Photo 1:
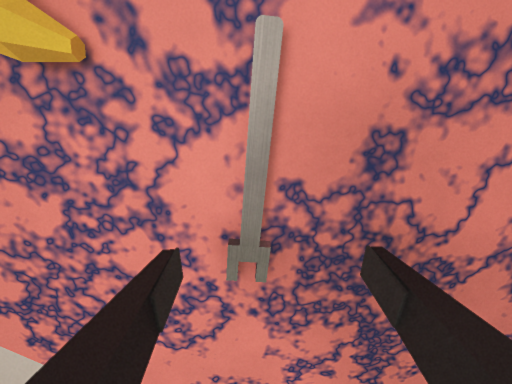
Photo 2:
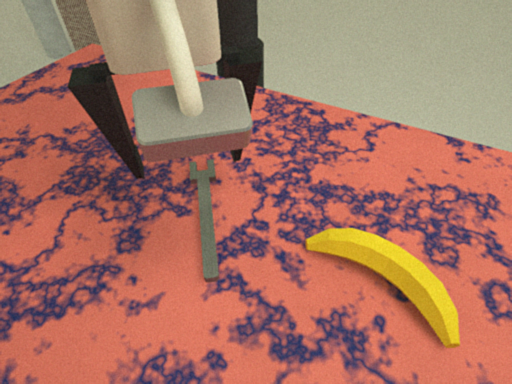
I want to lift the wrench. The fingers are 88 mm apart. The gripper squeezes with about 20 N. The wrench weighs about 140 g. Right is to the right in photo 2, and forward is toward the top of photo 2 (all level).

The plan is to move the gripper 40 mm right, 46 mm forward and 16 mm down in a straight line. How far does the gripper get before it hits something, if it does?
All the way
